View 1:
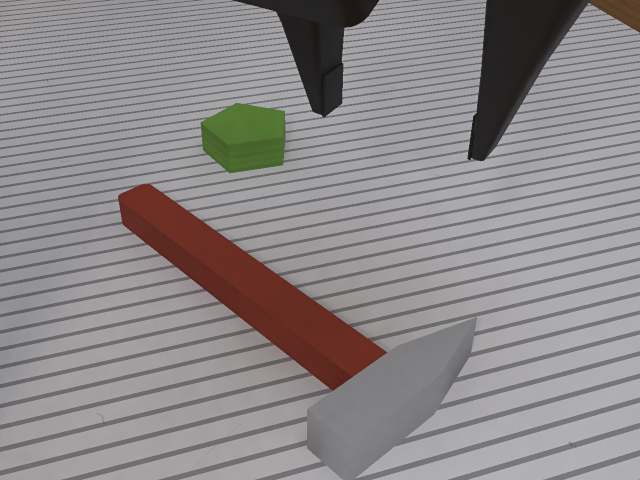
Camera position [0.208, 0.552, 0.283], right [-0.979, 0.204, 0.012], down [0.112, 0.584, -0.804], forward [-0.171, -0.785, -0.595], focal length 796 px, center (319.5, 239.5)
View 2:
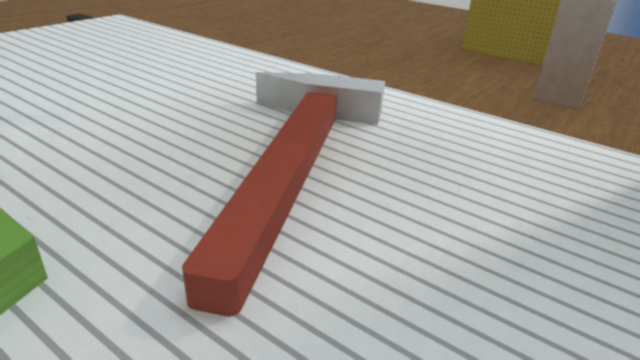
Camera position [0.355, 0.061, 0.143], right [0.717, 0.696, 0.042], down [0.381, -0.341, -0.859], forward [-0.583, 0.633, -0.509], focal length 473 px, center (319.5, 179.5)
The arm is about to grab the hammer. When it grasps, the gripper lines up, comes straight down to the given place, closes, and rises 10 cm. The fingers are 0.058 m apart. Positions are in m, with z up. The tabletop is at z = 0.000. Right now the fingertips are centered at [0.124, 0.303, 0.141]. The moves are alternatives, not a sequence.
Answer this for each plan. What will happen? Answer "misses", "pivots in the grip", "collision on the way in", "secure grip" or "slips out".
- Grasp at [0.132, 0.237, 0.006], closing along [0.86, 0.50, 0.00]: collision on the way in
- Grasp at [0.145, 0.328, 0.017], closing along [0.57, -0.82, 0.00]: secure grip
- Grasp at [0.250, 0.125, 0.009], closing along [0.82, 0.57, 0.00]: misses
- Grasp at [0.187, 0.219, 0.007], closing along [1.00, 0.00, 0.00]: pivots in the grip
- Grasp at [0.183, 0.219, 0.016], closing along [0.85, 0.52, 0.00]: pivots in the grip
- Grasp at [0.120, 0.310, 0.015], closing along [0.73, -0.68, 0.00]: collision on the way in
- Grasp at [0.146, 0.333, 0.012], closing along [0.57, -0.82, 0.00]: secure grip
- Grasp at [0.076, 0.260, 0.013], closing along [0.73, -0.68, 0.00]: misses
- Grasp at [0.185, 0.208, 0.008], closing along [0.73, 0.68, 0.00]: pivots in the grip
